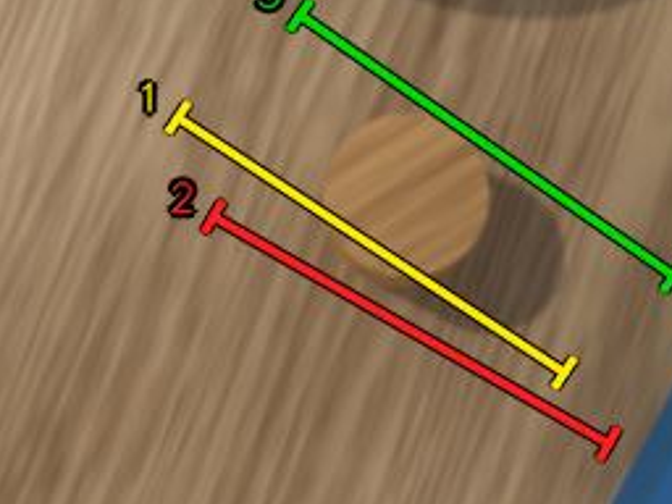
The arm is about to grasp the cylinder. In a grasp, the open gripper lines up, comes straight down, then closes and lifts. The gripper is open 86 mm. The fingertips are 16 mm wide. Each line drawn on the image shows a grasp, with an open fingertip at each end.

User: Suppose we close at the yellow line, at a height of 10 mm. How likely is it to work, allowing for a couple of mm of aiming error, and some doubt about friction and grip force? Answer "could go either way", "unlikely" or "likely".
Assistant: likely
